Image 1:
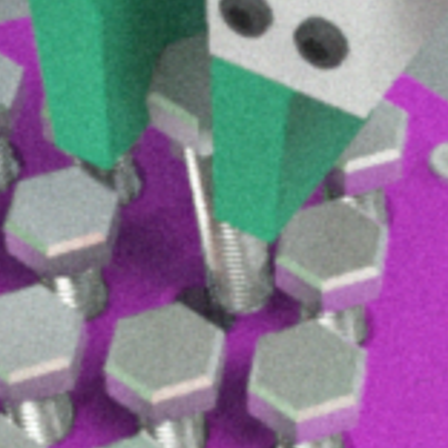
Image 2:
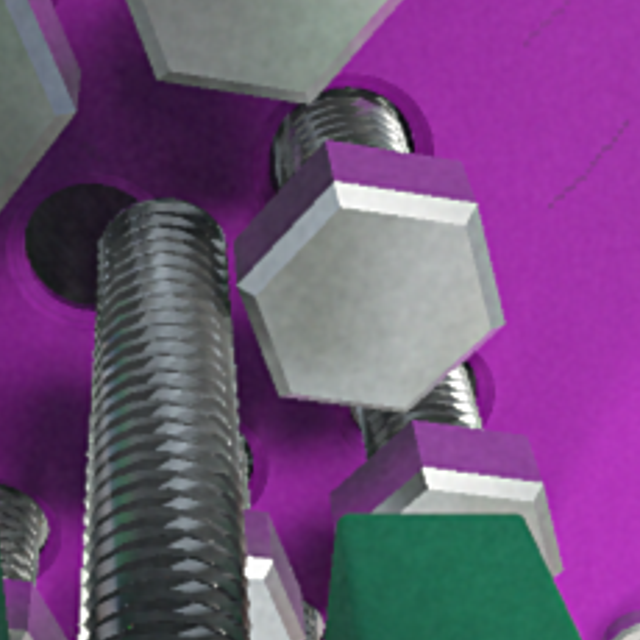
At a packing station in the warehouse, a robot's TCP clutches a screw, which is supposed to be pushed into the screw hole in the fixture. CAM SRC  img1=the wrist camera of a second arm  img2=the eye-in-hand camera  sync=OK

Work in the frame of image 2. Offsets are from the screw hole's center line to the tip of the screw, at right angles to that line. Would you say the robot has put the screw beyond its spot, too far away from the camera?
No
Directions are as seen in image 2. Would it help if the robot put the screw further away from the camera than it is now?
Yes
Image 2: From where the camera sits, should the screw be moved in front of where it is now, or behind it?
behind
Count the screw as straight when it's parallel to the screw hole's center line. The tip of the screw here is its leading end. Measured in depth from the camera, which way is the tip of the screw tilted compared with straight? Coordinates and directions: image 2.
Toward the camera
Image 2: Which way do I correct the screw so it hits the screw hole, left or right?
left
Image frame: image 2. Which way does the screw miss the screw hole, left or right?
right
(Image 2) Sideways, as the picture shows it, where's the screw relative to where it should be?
Too far right
